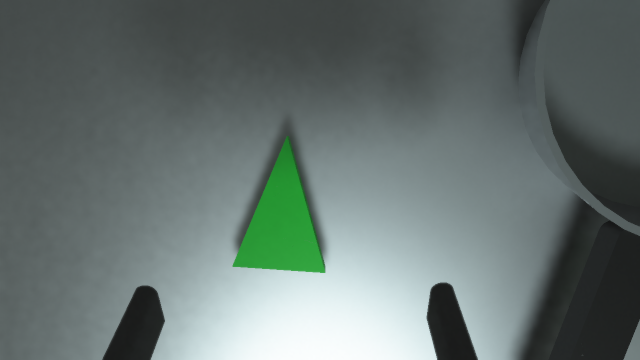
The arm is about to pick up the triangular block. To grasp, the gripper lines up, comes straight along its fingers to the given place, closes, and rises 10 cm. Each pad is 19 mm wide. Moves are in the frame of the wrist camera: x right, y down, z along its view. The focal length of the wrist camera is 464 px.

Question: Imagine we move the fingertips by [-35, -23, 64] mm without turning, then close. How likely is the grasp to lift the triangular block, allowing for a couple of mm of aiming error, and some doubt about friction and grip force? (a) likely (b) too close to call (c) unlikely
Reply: b

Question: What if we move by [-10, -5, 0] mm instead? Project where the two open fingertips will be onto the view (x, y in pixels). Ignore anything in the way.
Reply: [131, 289] and [396, 286]
